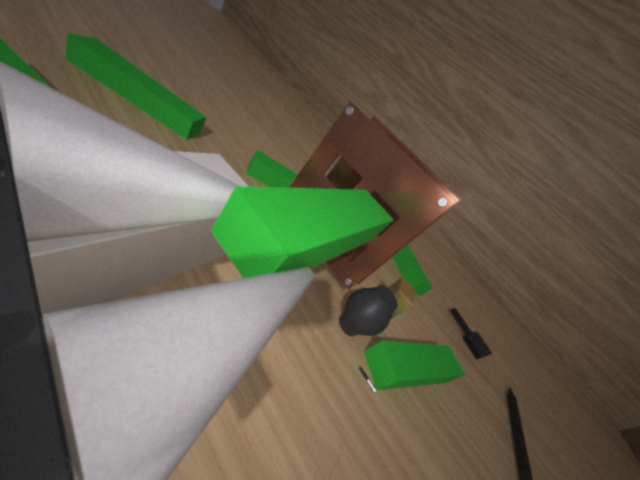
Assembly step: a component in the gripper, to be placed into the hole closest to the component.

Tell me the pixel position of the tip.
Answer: (368, 215)
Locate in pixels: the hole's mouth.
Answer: (376, 213)
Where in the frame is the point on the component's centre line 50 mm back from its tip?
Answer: (337, 222)
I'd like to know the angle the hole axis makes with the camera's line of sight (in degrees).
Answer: 19°
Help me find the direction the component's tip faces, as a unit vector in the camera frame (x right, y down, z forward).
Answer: [0.53, -0.16, 0.83]
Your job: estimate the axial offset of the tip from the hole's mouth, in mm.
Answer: 16.6 mm
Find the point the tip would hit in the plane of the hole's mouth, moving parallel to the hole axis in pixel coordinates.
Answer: (376, 213)
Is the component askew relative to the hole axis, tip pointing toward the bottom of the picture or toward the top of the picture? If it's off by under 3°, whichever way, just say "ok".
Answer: ok
